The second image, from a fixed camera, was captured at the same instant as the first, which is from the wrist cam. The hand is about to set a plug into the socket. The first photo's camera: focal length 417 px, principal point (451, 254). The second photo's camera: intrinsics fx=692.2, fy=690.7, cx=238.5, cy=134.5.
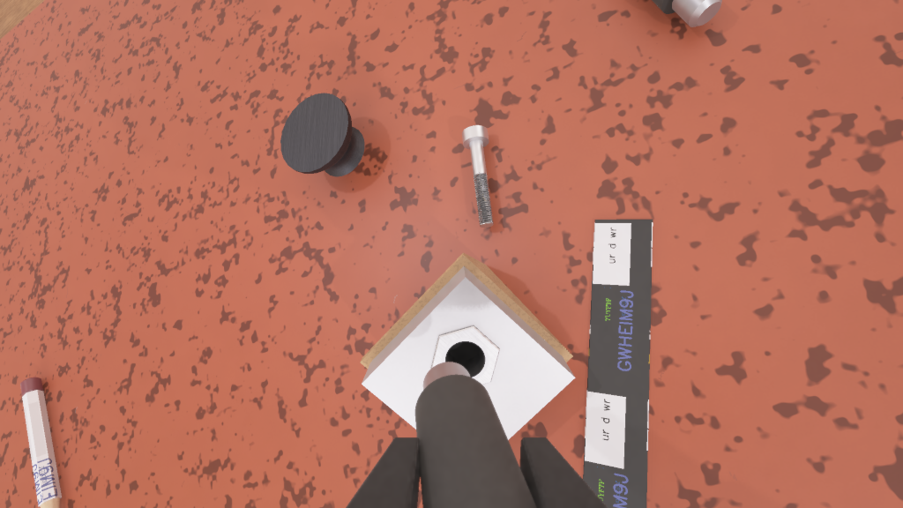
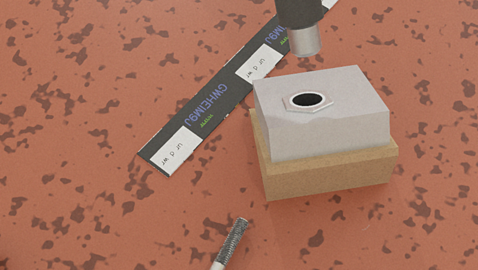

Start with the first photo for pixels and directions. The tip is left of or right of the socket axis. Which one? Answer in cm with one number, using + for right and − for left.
-0.6
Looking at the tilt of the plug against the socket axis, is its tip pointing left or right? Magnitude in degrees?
8 deg left
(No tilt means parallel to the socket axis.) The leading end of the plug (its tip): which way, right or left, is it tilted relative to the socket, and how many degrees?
Left, 8°
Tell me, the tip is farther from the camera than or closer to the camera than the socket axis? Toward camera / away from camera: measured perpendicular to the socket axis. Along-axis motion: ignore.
closer
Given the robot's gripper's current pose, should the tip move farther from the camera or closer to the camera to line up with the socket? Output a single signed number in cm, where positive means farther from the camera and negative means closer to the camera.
0.6
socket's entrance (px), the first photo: (465, 359)
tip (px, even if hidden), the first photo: (446, 380)
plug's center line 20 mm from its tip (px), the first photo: (457, 425)
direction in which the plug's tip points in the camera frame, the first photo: [-0.13, -0.20, 0.97]
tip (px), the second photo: (307, 53)
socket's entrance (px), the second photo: (307, 99)
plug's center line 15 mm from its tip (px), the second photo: (300, 17)
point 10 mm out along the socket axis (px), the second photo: (305, 78)
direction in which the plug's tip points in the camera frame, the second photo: [0.21, 0.90, 0.39]
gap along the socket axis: 2.5 cm
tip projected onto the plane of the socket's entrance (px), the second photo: (310, 107)
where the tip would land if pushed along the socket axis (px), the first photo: (447, 343)
